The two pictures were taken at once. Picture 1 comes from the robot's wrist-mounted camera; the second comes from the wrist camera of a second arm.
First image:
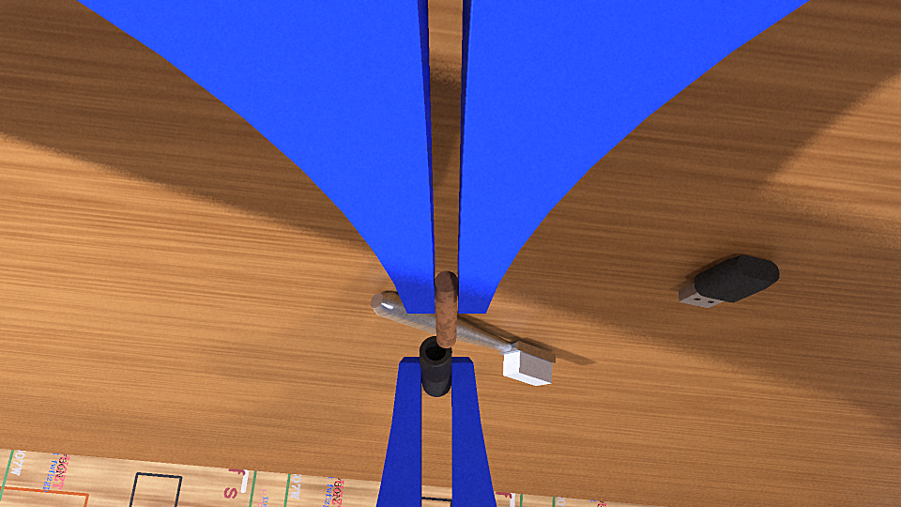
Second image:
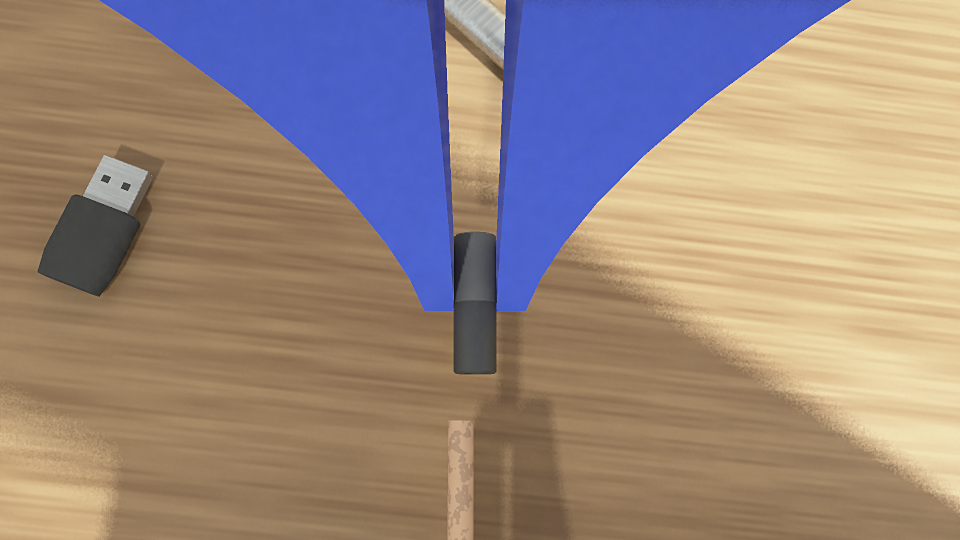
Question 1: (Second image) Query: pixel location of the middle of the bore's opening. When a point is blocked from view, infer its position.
(475, 373)

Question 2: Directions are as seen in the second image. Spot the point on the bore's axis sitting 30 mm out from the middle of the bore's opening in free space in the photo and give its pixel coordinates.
(475, 530)

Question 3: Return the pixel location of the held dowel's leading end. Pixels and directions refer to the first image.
(446, 338)

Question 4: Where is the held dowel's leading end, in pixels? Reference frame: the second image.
(460, 420)

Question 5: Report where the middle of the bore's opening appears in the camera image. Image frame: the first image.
(435, 350)

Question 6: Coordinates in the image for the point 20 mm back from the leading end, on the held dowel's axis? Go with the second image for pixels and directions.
(460, 525)

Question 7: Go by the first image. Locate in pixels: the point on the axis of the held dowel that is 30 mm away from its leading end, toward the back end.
(446, 291)

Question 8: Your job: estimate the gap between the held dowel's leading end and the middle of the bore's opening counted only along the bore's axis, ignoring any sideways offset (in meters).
0.009 m

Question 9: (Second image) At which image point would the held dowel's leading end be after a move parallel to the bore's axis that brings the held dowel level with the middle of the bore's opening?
(461, 373)

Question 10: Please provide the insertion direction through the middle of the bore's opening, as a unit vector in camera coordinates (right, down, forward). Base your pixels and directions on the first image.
[0.00, 0.44, 0.90]

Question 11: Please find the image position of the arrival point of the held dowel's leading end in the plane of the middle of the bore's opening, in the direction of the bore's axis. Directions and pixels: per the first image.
(446, 351)

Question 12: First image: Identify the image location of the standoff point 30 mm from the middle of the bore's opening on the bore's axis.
(434, 306)

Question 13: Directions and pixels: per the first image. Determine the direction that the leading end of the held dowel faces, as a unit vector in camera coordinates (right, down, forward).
[0.00, 0.44, 0.90]

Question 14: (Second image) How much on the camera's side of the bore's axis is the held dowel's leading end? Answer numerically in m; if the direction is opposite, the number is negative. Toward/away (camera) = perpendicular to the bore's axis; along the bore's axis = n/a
0.000

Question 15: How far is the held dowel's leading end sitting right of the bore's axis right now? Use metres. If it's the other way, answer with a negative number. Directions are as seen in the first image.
0.003

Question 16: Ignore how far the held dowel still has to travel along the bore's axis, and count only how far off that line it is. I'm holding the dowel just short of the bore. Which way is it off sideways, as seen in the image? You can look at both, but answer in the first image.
Right.
